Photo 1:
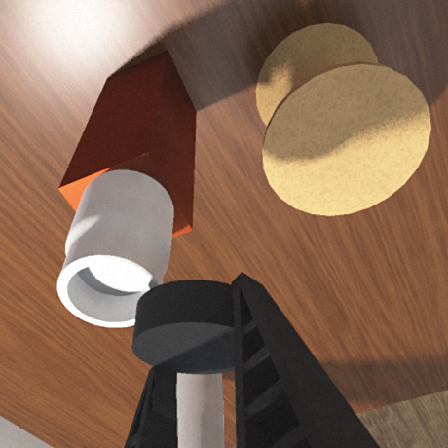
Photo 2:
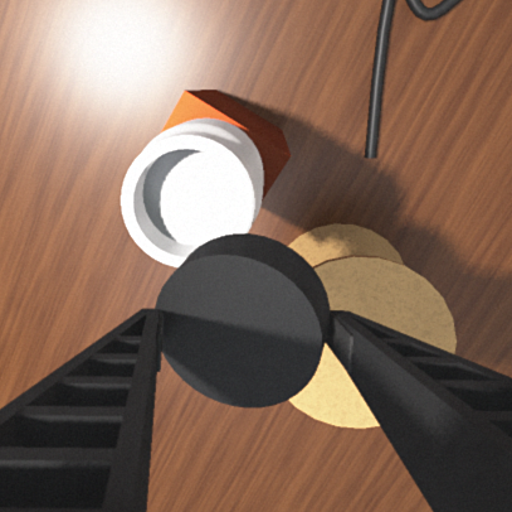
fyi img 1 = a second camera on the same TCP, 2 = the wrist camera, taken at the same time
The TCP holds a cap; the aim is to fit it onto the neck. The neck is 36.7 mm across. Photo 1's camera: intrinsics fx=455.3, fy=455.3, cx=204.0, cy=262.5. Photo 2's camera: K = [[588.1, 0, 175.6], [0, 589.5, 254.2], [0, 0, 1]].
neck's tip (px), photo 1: x=109, y=295
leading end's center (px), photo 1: x=198, y=311
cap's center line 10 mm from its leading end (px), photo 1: x=197, y=337
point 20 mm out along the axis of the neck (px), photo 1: x=99, y=339
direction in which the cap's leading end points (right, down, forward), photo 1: [0.02, -0.83, 0.56]
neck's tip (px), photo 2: x=186, y=204
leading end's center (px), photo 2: x=248, y=307
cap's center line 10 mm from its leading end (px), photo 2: x=239, y=325
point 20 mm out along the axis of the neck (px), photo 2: x=175, y=220
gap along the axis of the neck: 6 mm
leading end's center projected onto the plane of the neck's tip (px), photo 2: x=249, y=299
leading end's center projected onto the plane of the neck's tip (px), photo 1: x=198, y=298
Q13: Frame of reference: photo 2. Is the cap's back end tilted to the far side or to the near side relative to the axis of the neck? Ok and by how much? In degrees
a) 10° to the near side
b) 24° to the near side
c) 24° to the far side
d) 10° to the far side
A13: d
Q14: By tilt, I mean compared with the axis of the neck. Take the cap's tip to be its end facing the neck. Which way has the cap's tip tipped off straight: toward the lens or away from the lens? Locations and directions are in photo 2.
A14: Toward the lens, by 10°.
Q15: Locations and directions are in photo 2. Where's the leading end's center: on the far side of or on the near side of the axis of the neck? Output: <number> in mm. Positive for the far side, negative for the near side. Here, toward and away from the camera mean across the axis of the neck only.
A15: 21
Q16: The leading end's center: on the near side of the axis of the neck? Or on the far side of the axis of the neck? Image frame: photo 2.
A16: far side
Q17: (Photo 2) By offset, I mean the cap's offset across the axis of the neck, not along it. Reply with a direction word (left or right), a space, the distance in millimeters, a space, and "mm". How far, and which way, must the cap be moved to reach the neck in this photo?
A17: left 24 mm
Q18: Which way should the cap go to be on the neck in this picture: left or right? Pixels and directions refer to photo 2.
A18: left
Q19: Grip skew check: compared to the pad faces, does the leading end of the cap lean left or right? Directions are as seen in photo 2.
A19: right
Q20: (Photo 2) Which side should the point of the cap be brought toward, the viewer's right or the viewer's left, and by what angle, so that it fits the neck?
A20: The viewer's left, 10°
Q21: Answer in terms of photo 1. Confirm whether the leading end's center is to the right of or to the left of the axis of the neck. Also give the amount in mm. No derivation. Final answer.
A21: right, 32 mm
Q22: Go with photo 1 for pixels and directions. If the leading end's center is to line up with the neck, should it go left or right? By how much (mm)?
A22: left, 32 mm
